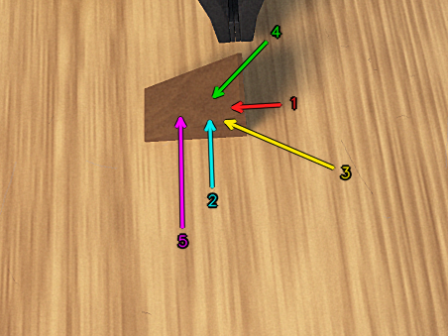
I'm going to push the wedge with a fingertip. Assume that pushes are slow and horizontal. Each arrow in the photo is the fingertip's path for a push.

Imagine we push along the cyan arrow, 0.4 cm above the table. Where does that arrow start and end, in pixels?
From (212, 186) to (209, 121)

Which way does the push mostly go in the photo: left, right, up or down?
up

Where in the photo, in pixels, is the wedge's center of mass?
(206, 104)

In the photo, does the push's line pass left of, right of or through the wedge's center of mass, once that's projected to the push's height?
Through it

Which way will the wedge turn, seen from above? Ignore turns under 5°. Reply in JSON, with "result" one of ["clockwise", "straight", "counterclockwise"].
{"result": "straight"}
